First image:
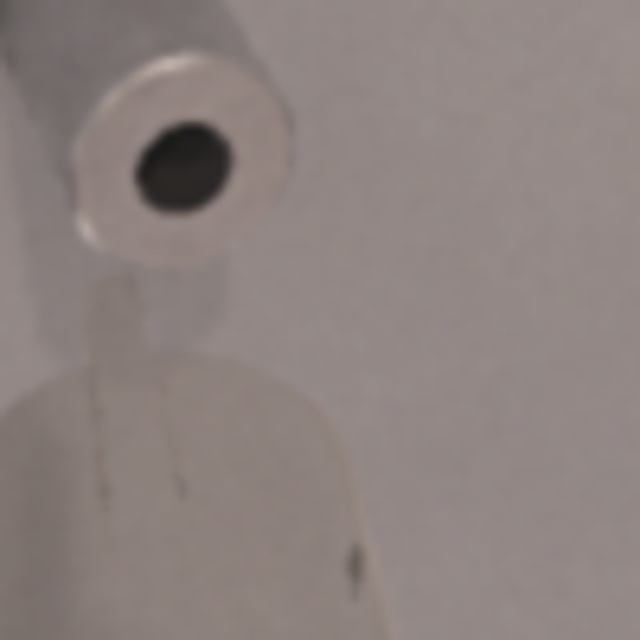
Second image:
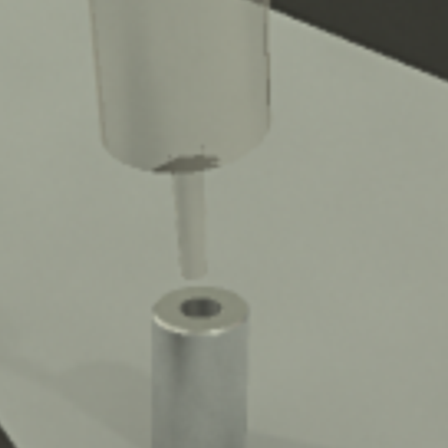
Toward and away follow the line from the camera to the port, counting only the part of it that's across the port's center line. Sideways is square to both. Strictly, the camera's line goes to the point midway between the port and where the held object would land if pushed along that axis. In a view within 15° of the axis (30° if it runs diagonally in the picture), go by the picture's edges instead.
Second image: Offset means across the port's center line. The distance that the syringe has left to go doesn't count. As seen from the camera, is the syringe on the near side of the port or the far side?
near

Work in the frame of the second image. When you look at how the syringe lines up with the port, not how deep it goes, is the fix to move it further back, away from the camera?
Yes

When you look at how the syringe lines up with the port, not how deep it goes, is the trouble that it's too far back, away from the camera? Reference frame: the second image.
No

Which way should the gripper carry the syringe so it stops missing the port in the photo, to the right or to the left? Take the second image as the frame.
It should carry it to the right.

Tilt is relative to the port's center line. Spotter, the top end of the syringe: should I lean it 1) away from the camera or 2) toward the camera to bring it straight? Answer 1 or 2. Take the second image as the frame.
1

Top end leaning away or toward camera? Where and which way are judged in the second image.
toward

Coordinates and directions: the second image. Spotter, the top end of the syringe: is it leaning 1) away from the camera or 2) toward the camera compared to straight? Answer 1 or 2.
2

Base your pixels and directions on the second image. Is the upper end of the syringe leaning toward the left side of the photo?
Yes

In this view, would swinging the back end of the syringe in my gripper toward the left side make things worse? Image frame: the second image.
Yes

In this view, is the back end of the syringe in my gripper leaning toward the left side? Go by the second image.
Yes
